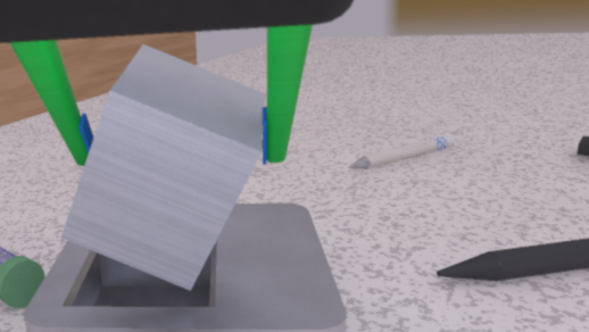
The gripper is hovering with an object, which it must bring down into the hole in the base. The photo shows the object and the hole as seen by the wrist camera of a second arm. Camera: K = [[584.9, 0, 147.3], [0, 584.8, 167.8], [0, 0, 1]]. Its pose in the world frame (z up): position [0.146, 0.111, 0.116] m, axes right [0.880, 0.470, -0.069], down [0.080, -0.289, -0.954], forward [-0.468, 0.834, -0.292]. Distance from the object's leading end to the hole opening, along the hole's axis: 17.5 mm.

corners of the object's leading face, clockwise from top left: (98, 172), (206, 215), (190, 291), (60, 238)
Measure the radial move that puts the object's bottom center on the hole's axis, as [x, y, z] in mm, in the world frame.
[0.8, 0.8, 0.0]
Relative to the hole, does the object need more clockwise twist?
No.
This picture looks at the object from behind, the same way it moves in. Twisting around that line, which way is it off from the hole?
Clockwise.
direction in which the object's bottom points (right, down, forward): [-0.32, 0.80, 0.51]
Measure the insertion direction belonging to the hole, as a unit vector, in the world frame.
[0.00, 0.00, -1.00]
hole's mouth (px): (146, 270)
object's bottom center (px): (140, 225)
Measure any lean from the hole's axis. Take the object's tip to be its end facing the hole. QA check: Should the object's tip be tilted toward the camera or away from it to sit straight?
The tip should be tilted 17° toward the camera.
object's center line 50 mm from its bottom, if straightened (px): (128, 82)
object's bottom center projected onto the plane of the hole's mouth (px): (143, 271)
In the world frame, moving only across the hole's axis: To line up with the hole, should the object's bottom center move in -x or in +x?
+x
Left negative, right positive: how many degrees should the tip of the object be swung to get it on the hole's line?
22°
